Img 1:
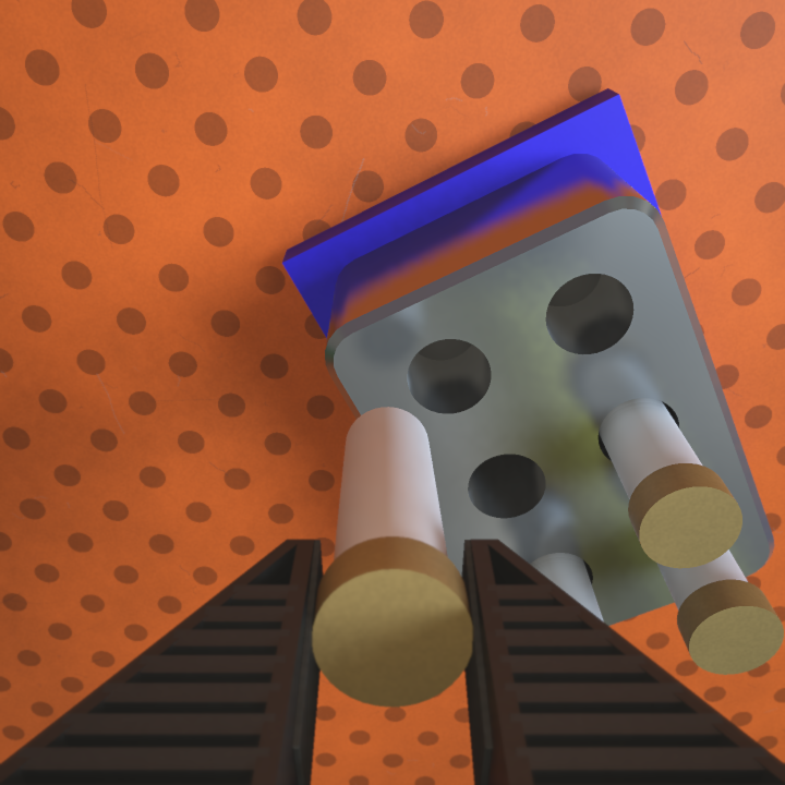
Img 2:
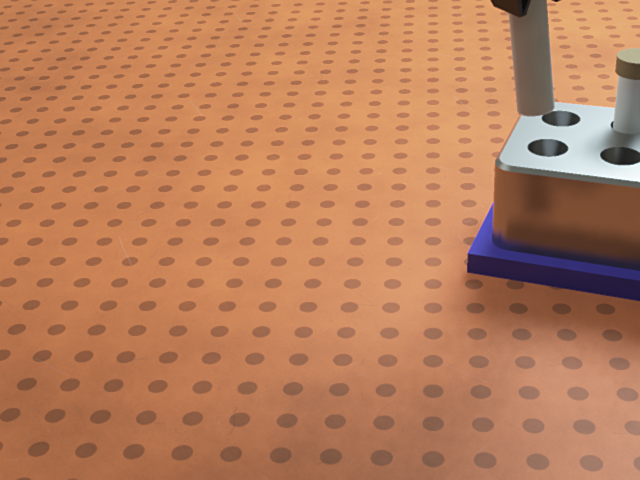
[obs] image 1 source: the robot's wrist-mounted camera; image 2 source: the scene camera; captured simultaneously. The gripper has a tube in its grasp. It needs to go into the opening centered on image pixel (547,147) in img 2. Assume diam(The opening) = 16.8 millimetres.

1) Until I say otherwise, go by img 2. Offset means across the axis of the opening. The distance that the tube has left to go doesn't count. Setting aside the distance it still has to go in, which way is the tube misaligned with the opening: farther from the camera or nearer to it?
Nearer

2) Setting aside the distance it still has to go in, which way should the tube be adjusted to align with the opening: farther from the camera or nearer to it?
Farther

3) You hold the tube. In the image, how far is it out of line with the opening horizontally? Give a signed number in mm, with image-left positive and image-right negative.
+5.6 mm

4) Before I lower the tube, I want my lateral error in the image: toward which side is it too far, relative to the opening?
The left.

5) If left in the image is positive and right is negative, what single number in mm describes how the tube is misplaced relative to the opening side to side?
+5.6 mm

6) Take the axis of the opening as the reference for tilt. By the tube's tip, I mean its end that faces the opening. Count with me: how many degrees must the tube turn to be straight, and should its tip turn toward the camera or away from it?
6.4 degrees, away from the camera.

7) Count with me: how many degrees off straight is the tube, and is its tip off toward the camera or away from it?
6.4 degrees, toward the camera.

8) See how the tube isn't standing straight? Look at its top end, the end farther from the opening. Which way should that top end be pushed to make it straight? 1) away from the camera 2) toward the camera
2

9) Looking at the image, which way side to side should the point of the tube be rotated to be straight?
Left

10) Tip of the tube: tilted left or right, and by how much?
Right by 7.6°
